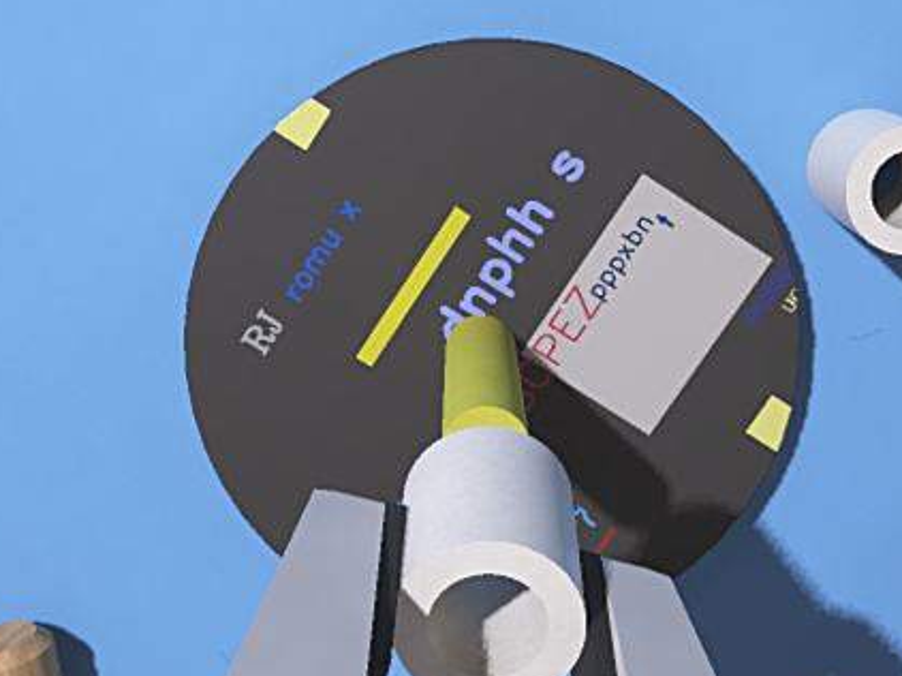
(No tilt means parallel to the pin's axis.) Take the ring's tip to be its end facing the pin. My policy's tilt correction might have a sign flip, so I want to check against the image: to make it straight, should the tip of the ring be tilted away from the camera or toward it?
The tip should be tilted away from the camera.
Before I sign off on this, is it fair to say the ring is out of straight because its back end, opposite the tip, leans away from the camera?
Yes
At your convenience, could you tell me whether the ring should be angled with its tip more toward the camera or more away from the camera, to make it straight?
Away
